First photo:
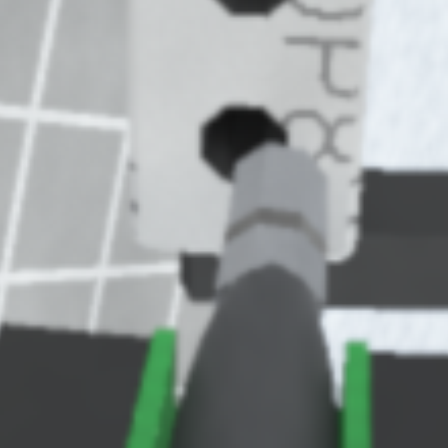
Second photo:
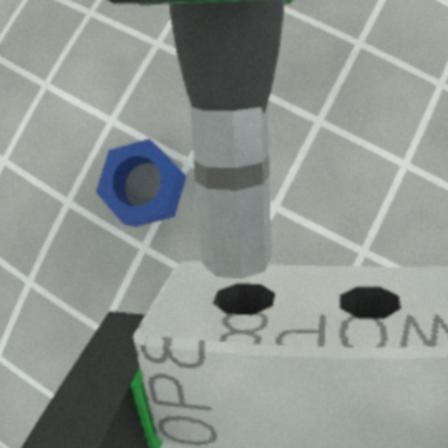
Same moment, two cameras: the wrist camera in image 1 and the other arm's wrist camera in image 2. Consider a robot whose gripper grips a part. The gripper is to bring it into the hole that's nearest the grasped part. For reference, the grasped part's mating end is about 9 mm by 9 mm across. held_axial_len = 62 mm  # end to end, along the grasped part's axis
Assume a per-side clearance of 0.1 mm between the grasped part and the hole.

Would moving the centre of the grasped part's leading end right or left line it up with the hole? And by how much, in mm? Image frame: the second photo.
Right, 1 mm
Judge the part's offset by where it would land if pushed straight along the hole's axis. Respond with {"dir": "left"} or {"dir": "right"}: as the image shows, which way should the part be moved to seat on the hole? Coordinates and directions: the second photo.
{"dir": "right"}
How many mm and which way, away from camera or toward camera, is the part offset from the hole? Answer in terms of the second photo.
4 mm toward the camera.
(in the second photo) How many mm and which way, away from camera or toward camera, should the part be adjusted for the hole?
4 mm away from the camera.
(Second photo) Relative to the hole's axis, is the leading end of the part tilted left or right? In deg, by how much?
0 degrees
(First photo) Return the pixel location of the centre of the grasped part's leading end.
(279, 184)
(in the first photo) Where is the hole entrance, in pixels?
(244, 144)
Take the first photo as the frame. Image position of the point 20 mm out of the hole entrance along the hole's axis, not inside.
(228, 247)
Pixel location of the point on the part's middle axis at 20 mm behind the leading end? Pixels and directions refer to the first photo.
(268, 301)
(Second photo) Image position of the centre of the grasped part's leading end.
(237, 263)
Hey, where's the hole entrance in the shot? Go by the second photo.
(244, 298)
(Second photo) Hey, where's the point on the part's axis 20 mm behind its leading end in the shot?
(229, 119)
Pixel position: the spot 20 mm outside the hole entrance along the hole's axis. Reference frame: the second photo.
(237, 173)
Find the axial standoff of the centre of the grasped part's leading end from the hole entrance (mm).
8 mm
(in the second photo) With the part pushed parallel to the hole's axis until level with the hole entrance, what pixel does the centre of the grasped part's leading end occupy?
(241, 313)
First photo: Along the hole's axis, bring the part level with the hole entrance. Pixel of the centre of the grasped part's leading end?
(283, 145)
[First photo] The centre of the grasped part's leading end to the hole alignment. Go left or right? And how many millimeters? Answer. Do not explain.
Left, 4 mm
